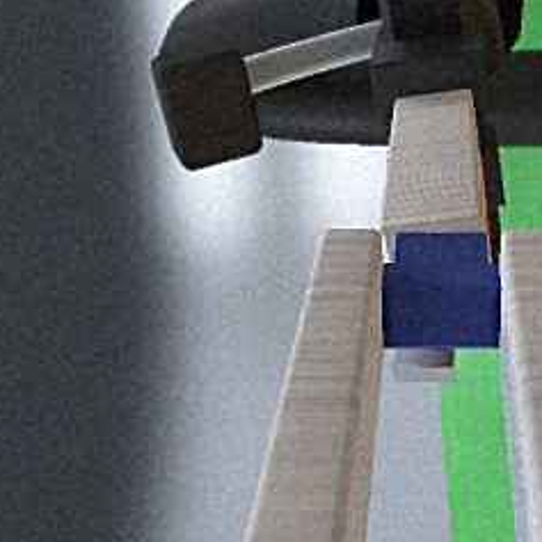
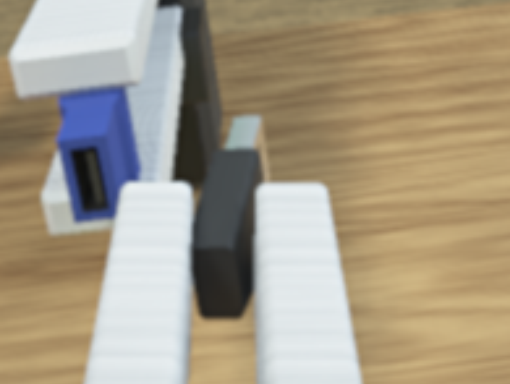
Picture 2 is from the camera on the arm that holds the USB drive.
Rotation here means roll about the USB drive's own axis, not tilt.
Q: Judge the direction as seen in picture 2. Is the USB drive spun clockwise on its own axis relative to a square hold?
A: no
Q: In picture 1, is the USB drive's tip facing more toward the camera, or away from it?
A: toward
